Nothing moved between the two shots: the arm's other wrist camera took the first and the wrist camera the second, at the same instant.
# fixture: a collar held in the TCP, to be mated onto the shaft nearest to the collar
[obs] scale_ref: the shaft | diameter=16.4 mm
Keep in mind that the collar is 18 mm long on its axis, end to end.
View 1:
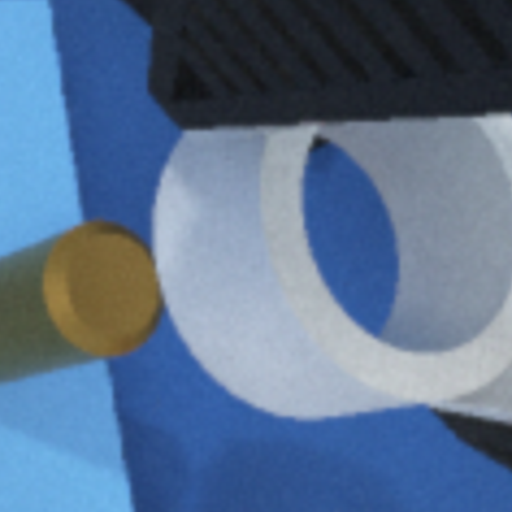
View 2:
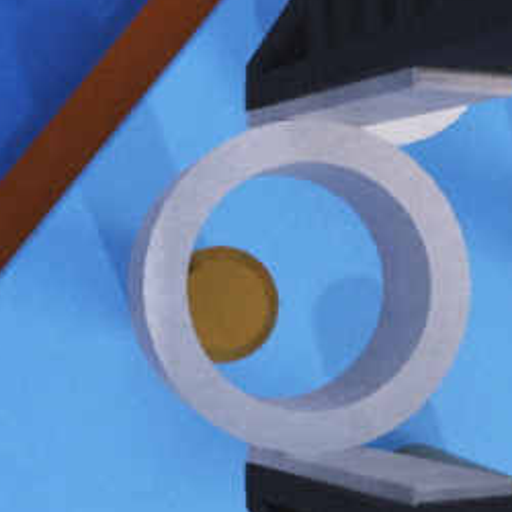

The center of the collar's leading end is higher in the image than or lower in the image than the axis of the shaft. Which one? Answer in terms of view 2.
higher
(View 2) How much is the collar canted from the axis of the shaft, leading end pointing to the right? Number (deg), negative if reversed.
0
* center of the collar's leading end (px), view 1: (299, 250)
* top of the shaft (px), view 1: (113, 285)
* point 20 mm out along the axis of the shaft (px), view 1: (200, 257)
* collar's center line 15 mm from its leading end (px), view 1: (392, 222)
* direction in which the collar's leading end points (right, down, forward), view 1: [-0.61, 0.18, 0.77]
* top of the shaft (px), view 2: (223, 304)
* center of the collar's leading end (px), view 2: (276, 286)
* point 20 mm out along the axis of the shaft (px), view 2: (248, 306)
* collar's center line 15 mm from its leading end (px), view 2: (304, 286)
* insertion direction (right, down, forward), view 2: [-0.23, 0.00, 0.97]
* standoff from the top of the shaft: 0.036 m
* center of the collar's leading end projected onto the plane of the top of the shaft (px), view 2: (226, 286)
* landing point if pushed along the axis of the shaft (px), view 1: (125, 302)
